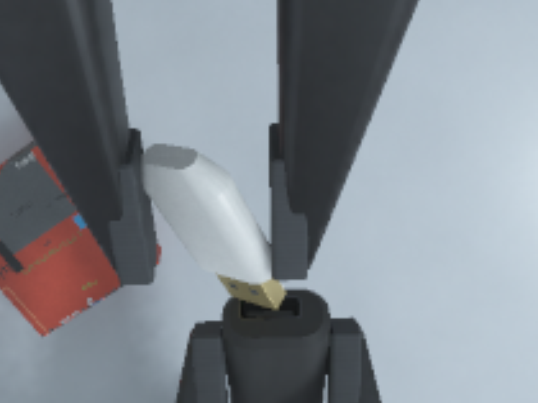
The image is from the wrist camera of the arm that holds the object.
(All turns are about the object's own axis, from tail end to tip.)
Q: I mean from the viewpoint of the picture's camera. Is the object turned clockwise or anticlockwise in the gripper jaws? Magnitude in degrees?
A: clockwise, 31 degrees
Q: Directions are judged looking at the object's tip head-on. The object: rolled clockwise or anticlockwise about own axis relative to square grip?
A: anticlockwise
